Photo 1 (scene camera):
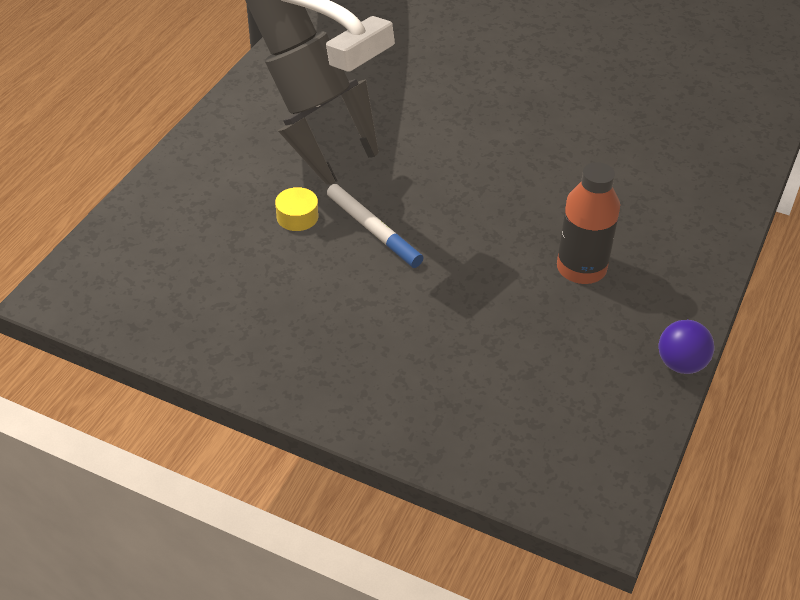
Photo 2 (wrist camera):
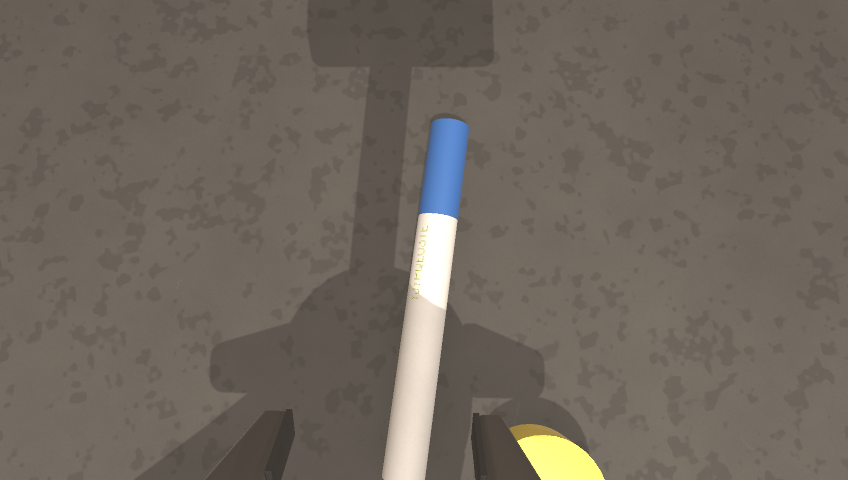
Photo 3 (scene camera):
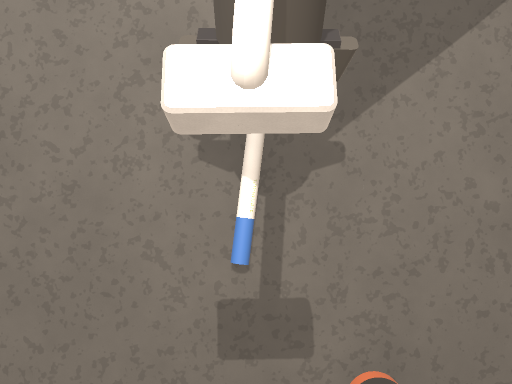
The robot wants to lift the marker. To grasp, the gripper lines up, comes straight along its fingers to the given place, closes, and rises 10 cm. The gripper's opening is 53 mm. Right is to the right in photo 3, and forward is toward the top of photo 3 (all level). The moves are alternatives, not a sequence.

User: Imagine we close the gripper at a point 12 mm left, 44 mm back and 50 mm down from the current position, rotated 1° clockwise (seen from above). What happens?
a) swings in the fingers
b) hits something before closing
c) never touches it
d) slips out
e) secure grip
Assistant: b

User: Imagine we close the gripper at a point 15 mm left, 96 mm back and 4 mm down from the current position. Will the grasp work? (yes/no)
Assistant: no

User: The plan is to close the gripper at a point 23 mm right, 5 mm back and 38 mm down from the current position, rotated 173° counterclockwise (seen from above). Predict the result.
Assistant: A finger hits the marker on the way in.

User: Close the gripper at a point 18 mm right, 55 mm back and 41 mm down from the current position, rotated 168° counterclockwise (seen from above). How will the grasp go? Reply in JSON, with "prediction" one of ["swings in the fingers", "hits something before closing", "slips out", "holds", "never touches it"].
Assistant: {"prediction": "hits something before closing"}

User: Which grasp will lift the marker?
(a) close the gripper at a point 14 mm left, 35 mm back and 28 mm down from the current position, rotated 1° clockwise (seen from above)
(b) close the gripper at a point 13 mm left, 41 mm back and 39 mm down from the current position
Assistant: (b)

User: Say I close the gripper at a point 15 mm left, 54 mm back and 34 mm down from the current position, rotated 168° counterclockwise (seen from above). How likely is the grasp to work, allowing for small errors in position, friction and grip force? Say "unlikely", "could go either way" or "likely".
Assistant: could go either way
